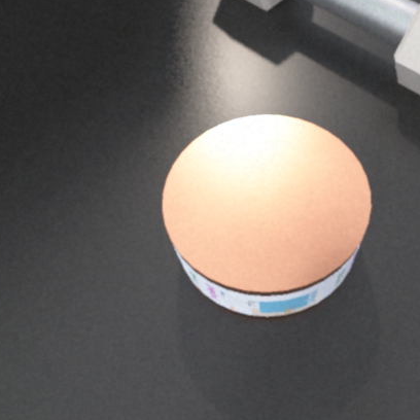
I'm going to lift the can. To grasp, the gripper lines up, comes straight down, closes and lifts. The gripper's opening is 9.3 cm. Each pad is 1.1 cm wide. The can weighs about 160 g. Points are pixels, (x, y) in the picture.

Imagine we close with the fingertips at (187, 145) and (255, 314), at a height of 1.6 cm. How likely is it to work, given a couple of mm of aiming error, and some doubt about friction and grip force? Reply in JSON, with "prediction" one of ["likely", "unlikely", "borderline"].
{"prediction": "borderline"}
